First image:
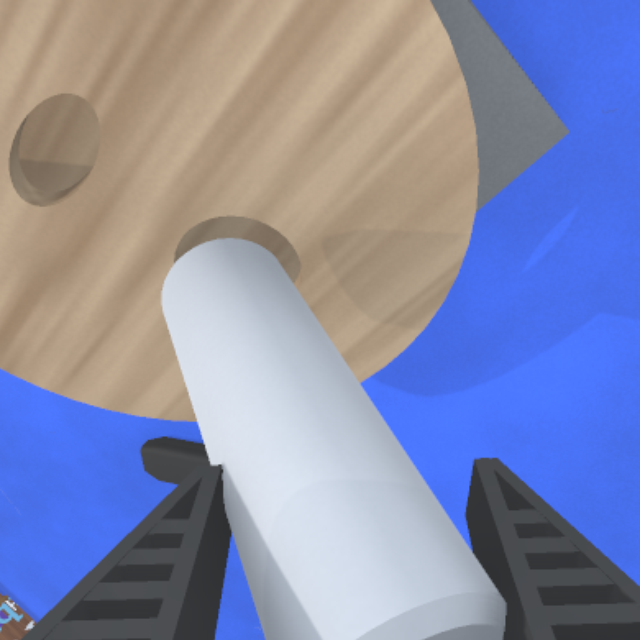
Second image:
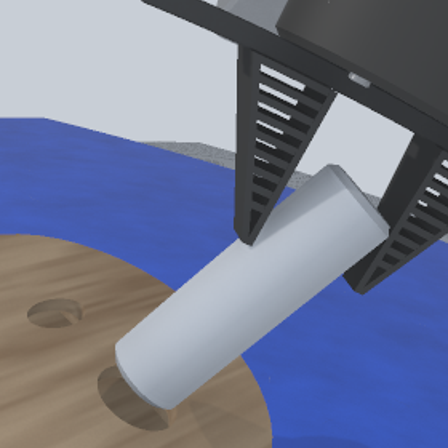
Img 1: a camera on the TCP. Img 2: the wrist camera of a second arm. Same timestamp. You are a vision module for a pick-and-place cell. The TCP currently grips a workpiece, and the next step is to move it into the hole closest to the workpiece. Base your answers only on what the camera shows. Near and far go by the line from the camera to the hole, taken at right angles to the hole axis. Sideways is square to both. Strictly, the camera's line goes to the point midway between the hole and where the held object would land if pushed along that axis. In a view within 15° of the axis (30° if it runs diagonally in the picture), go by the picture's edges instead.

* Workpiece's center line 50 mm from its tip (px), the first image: [312, 475]

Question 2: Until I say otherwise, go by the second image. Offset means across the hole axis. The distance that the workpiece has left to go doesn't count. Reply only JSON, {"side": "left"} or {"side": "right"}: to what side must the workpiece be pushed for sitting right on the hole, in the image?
{"side": "right"}
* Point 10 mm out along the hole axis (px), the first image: [234, 303]
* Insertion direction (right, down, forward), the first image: [-0.06, -0.75, 0.66]
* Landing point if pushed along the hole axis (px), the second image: [130, 394]
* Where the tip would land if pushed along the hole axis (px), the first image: [228, 271]
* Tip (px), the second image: [140, 378]
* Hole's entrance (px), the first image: [239, 271]
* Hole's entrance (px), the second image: [137, 397]
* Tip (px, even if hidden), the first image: [224, 292]
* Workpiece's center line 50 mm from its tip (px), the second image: [278, 265]

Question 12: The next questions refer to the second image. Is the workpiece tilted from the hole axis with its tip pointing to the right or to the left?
Left

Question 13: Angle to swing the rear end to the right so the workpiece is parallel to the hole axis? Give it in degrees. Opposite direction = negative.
-16

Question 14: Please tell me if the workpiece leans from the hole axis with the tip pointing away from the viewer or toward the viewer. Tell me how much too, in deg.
Toward, 14°
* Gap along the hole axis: 0.0066 m

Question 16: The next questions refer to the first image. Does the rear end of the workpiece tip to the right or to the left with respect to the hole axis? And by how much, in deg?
Right, 17°

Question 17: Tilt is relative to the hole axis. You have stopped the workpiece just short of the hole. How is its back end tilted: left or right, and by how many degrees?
Right, 17°
